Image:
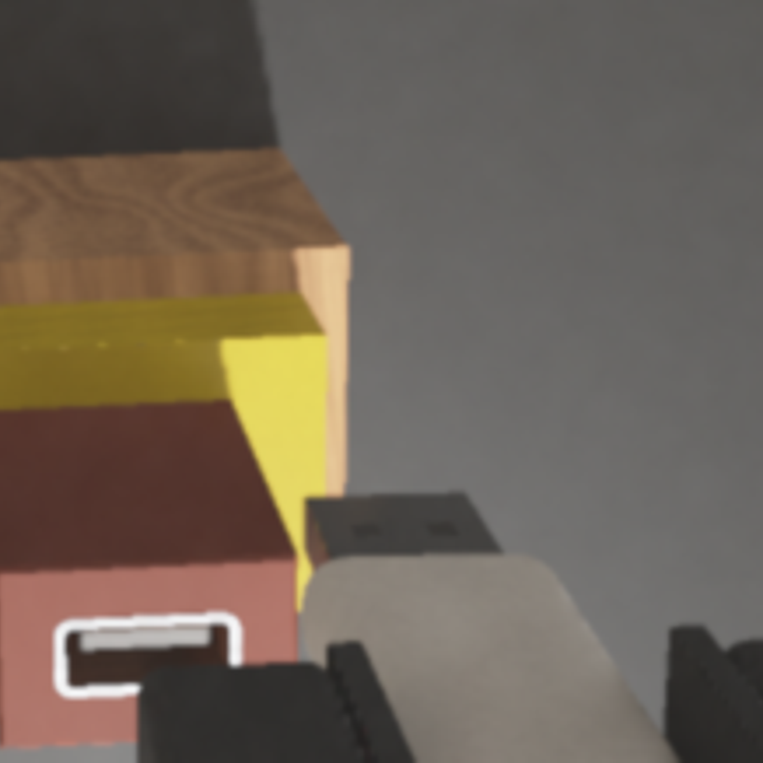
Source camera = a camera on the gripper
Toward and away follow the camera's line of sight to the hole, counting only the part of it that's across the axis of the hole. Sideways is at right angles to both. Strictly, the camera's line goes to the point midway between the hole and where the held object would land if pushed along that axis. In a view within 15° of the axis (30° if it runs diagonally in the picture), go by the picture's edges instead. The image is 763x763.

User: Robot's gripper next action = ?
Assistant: Swing the gripped part's tail end 5.3° farther from the camera, pivoting on its leading end. Shift the gripped part 20.1 mm left and 5.0 mm farther from the camera. Then guide it straight in.
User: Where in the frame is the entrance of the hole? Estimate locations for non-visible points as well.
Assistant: x=147, y=655
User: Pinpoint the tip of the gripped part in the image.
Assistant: x=384, y=521
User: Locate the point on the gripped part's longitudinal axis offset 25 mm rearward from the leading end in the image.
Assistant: x=486, y=720
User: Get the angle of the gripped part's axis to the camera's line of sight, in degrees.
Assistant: 29.3°
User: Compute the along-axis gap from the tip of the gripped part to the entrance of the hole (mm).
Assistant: 1.5 mm
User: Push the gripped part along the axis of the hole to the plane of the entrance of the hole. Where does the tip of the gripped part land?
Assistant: x=378, y=510
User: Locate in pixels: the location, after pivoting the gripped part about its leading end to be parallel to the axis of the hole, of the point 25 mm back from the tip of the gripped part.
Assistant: x=505, y=750
